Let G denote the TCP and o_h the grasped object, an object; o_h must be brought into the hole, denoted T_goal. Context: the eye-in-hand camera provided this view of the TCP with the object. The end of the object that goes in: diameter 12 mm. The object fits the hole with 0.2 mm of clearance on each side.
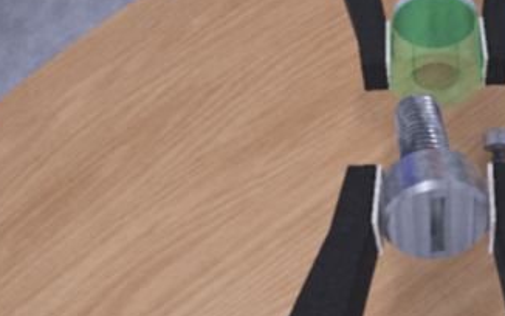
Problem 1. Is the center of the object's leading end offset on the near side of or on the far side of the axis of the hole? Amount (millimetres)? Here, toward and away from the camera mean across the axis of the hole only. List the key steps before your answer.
Leading end at (417, 112), hole at (436, 82)
Gap along the axis ≈ 11.2 mm
Pushed straight in, it lands at (417, 76)
Its miss has a component of 6.0 px to the near side
Scale that way ≈ 2.25 px/mm
Offset = 6.0 / 2.25 = 2.7 mm
Answer: 2.7 mm to the near side

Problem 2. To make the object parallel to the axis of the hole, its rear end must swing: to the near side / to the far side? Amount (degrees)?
21 degrees to the far side

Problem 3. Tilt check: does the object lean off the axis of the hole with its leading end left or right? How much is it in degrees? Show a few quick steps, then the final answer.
Leading end at (417, 112)
30 mm back along its center line: (431, 190)
If it were straight, that would be at (419, 220)
The difference has a component of 13.4 px right
At about 4.48 px/mm, that's 13.4 / 4.48 = 3.0 mm
Its rear end leans asin(3.0 / 30) = 6° that way, so its leading end points left
Answer: 6 degrees left

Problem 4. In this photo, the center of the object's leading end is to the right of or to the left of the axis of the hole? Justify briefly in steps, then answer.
Leading end at (417, 112), hole at (436, 82)
Gap along the axis ≈ 11.2 mm
Pushed straight in, it lands at (417, 76)
Its miss has a component of 19.3 px left
Scale that way ≈ 3.77 px/mm
Offset = 19.3 / 3.77 = 5.1 mm
Answer: left
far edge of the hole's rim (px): (436, 95)
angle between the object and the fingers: 12 degrees
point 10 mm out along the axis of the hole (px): (437, 113)
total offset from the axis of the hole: 5.8 mm
